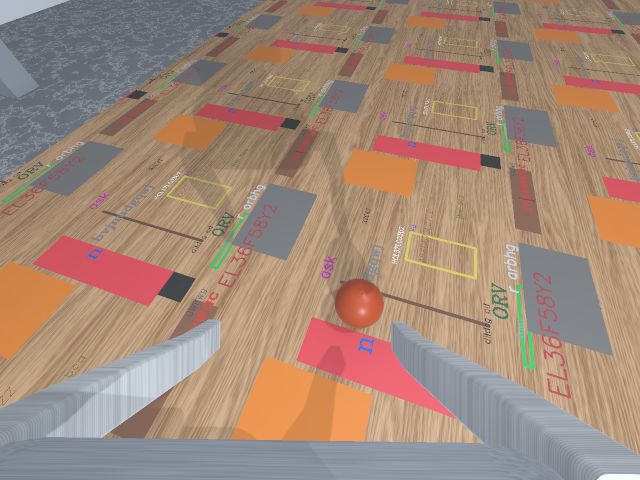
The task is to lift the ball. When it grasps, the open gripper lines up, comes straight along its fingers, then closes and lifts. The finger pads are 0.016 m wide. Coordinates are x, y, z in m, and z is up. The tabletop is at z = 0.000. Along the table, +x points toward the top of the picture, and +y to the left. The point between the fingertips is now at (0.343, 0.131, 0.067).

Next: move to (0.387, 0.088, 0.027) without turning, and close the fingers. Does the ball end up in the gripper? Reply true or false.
true

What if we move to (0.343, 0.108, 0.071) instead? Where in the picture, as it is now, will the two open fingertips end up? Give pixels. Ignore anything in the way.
(258, 331) and (433, 333)

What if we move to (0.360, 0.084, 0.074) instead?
(301, 300) and (468, 301)
